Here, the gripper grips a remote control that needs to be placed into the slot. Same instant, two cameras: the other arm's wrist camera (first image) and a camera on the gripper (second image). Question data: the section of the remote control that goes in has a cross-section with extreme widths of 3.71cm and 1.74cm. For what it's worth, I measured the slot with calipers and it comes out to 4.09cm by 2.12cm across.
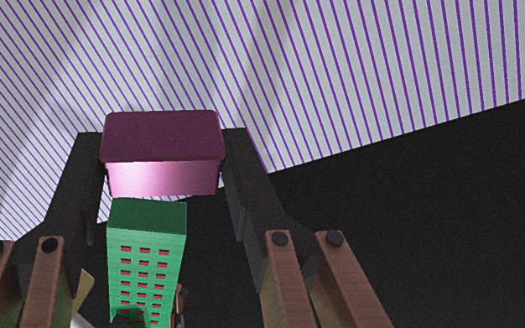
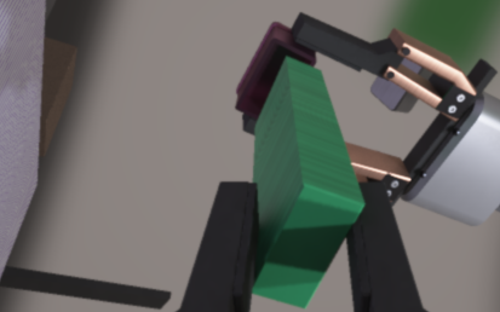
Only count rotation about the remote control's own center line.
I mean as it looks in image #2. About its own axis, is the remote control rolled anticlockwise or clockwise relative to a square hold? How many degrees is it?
Clockwise, 23.8°
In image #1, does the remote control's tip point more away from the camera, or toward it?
Toward
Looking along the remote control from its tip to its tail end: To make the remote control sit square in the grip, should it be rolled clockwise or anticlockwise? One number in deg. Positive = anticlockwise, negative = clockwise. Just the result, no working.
-23.8
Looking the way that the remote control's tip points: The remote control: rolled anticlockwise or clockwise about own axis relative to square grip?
Clockwise
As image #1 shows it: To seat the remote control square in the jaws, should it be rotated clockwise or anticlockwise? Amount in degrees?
Clockwise, 23.8°
